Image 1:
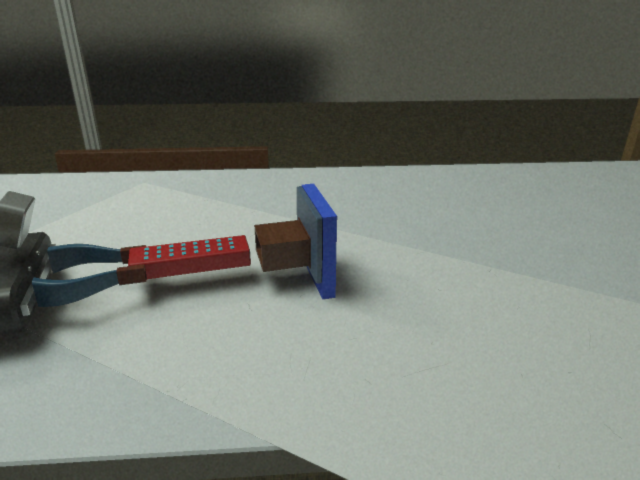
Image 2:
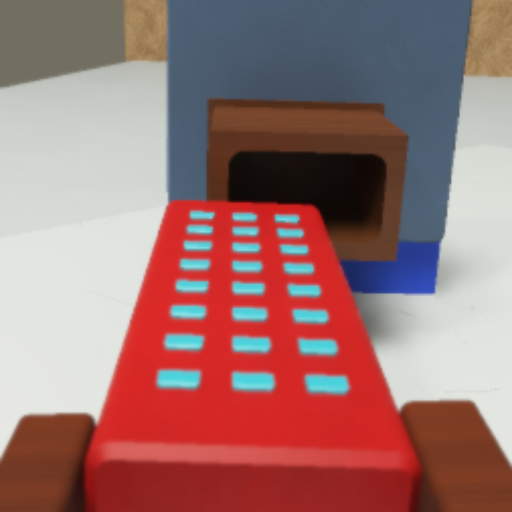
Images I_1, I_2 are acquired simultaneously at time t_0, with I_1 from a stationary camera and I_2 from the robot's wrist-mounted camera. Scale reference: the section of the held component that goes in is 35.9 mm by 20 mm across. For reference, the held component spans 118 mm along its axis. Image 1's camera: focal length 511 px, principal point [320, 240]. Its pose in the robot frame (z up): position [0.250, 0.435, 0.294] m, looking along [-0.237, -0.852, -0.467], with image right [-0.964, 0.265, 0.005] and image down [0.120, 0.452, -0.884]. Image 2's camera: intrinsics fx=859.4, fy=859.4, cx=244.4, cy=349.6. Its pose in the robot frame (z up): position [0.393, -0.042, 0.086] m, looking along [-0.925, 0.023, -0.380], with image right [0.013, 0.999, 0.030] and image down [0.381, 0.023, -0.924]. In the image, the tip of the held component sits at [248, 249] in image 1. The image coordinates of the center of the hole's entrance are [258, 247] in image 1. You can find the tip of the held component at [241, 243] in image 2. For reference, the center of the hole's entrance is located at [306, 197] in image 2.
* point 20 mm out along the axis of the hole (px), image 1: [238, 250]
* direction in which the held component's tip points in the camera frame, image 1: [0.96, -0.12, 0.24]
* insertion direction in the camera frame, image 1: [0.96, -0.12, 0.24]
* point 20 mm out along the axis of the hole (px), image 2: [313, 217]
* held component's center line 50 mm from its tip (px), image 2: [244, 316]
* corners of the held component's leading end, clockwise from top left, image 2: [171, 203], [315, 209], [309, 281], [170, 275]
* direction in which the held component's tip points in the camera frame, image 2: [-0.01, -0.38, 0.92]
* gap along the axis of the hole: 9 mm
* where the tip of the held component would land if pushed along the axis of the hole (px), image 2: [241, 233]
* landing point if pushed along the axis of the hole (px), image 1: [256, 248]
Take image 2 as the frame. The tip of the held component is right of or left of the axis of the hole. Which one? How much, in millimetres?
left, 16 mm
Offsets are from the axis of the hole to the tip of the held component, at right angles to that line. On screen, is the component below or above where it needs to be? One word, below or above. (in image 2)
below
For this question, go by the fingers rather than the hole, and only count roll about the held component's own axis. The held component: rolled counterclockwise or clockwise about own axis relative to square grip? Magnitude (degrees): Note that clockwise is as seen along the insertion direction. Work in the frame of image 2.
clockwise, 4°
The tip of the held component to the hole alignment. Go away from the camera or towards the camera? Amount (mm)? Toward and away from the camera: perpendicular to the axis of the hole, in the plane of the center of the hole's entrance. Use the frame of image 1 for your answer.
towards, 18 mm
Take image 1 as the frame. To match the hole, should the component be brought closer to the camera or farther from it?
Closer
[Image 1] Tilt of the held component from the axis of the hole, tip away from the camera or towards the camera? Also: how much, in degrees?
0°
